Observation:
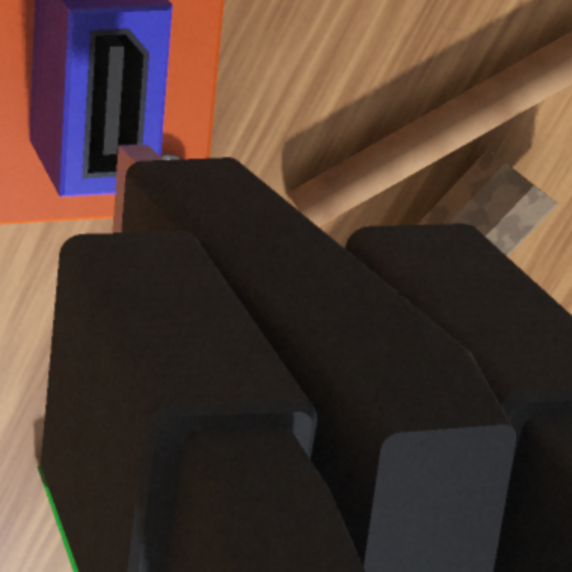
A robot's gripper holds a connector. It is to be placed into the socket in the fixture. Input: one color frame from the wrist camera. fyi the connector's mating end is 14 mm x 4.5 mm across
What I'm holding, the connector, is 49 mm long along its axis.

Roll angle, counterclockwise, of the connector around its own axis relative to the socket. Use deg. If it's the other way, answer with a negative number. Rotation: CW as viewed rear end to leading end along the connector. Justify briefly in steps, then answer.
Across its leading end, its midline runs from (112, 218) to (160, 215)
Matched to the socket, that would run from (112, 219) to (160, 215)
So it's rolled about 2° clockwise
So: -2
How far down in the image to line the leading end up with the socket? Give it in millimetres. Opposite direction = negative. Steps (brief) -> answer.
Leading end at (136, 217), socket at (115, 104)
Gap along the axis ≈ 11.0 mm
Pushed straight in, it lands at (104, 165)
Its miss has a component of 61.1 px down in the image
Scale that way ≈ 9.51 px/mm
Offset = 61.1 / 9.51 = 6.4 mm
So: -6.4
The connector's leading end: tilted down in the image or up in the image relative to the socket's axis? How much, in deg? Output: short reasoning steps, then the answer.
Leading end at (136, 217)
30 mm back along its center line: (284, 380)
If it were straight, that would be at (258, 411)
The difference has a component of 29.2 px up in the image
At about 12.15 px/mm, that's 29.2 / 12.15 = 2.4 mm
Its rear end leans asin(2.4 / 30) = 5° that way, so its leading end points down in the image
So: down, 5°
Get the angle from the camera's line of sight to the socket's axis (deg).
28°
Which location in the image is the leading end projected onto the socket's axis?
(149, 151)
